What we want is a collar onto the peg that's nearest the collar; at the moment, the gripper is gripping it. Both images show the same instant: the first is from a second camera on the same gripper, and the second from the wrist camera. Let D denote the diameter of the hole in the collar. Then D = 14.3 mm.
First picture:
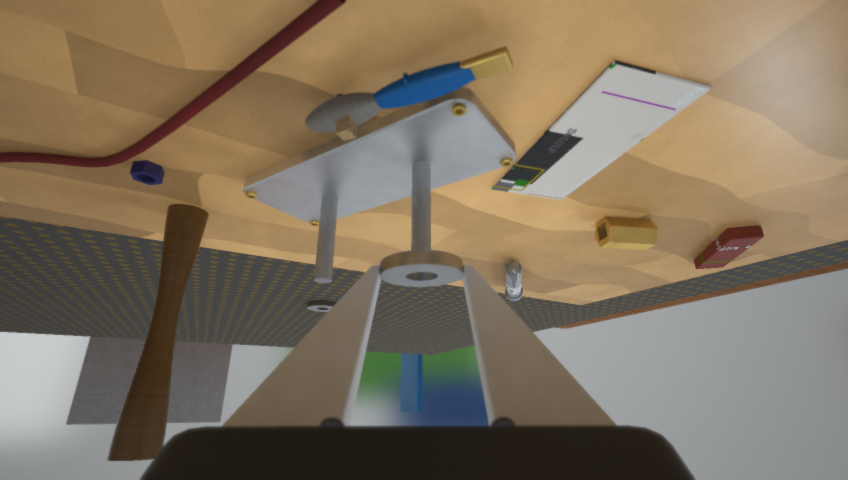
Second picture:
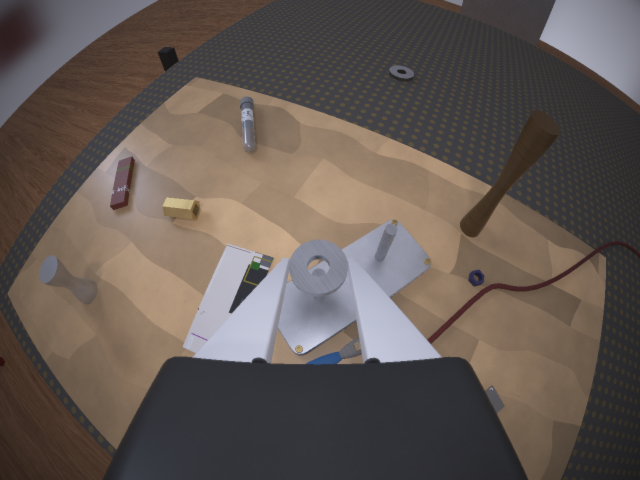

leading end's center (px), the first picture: [421, 263]
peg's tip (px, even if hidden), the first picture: [421, 259]
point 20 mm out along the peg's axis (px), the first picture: [421, 304]
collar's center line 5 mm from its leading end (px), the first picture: [421, 273]
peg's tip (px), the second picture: [318, 274]
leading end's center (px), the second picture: [318, 269]
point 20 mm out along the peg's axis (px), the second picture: [318, 262]
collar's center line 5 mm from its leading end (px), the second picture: [318, 266]
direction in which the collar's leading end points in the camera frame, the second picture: [0.02, 0.47, 0.88]
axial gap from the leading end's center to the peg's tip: 0.5 mm
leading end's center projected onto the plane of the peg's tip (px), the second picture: [318, 269]
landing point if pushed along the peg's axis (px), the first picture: [421, 261]
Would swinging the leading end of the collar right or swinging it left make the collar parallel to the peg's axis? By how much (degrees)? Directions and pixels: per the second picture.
1° left
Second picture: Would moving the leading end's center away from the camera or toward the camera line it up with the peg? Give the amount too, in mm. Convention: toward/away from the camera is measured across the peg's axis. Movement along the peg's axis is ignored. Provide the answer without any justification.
3.5 mm toward
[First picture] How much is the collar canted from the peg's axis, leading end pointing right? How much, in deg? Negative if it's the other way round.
-1
